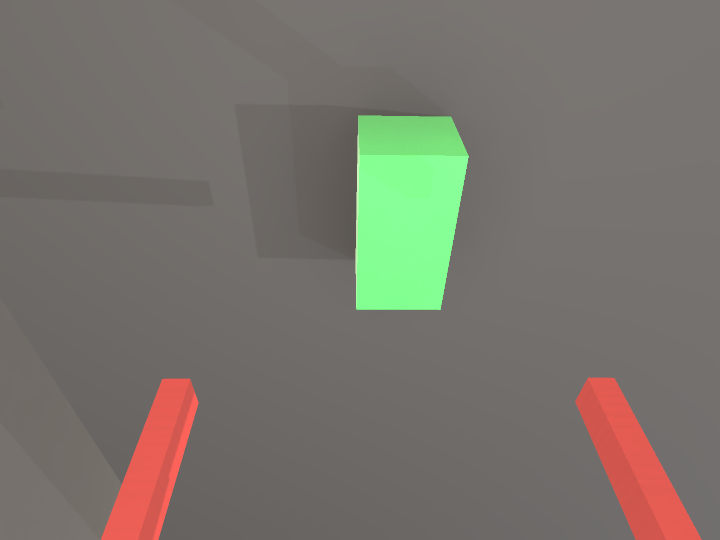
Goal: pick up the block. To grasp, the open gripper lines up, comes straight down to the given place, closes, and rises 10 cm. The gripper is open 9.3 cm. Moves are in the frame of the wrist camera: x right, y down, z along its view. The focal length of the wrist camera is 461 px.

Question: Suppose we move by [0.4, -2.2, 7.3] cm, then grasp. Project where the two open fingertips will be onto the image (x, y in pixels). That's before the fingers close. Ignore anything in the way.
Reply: [271, 286] and [503, 287]

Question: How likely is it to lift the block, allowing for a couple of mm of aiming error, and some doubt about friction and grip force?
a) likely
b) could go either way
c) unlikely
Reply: b
